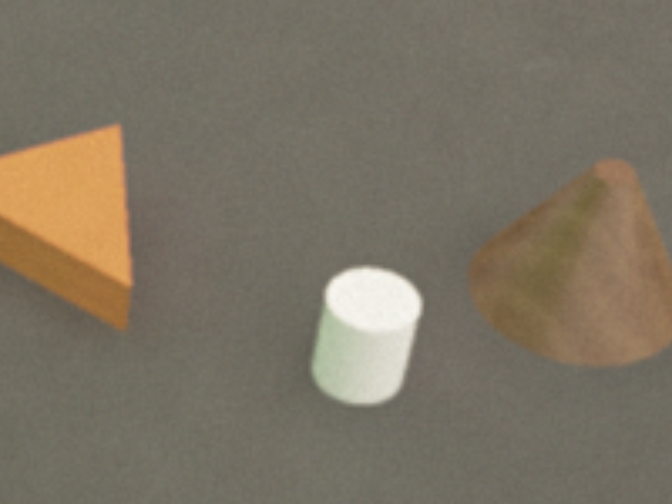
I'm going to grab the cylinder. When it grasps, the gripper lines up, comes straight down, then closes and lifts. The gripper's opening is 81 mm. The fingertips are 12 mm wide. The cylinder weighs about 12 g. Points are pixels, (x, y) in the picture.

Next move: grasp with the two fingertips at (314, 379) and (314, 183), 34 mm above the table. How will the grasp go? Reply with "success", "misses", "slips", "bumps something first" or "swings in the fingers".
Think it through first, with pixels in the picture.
Way in: clear.
Between the pads: nothing. They close 7 mm short of it.
Answer: misses
